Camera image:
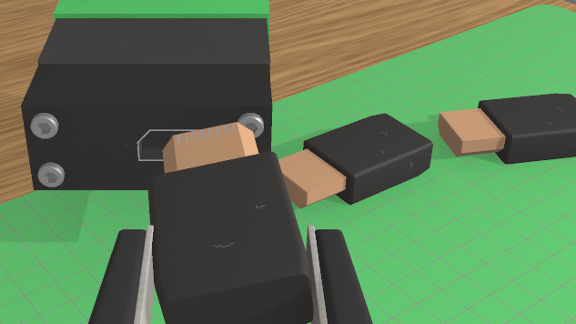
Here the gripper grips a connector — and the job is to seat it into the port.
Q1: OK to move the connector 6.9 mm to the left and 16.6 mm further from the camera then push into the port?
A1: No. Tilt the connector's rear end 7° to the left, pivoting on its leading end. Twist it 10° clockwise, as seen from its rear end. Then make that move, and push it straight in.

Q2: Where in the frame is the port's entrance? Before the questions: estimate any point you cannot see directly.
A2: (179, 145)

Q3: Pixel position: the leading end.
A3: (208, 143)

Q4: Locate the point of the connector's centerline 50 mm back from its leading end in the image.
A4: (236, 299)

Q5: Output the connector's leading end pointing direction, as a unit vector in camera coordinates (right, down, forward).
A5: [-0.12, -0.53, 0.84]

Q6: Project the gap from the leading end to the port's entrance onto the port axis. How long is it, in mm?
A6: 24.5 mm

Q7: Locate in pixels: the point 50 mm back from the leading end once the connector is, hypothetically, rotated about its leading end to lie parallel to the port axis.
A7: (201, 297)

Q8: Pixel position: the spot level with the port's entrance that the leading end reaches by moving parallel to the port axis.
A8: (210, 91)
